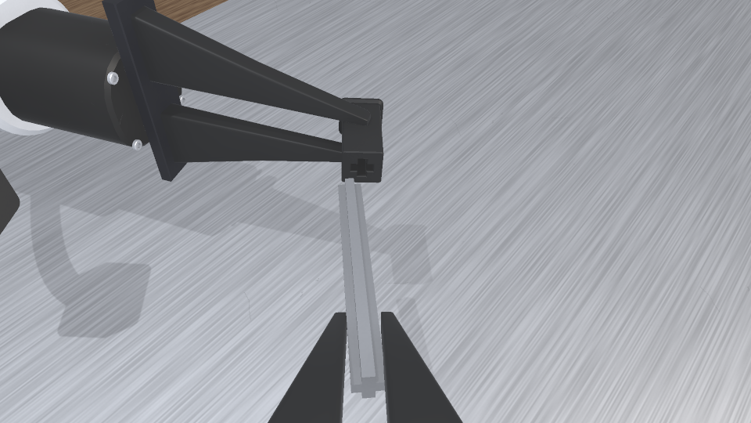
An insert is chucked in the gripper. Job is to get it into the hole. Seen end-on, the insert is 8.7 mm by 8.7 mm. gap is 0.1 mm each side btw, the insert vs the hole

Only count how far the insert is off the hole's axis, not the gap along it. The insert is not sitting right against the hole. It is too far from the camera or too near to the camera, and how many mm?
Too far from the camera, by 1 mm.

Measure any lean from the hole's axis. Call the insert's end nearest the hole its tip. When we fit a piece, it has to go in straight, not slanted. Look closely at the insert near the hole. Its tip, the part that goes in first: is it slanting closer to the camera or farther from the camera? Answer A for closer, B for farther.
B

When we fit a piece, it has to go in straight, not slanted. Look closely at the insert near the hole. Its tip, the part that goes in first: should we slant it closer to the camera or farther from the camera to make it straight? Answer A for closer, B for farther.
A

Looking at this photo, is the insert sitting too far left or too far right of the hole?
It's sitting too far left.

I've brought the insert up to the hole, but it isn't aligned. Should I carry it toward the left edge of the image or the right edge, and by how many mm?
The right edge, 5 mm

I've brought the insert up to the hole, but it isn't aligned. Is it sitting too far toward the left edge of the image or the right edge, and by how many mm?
The left edge, 5 mm

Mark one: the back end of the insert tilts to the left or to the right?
right

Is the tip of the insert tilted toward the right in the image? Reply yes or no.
no

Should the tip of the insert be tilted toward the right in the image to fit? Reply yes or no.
yes
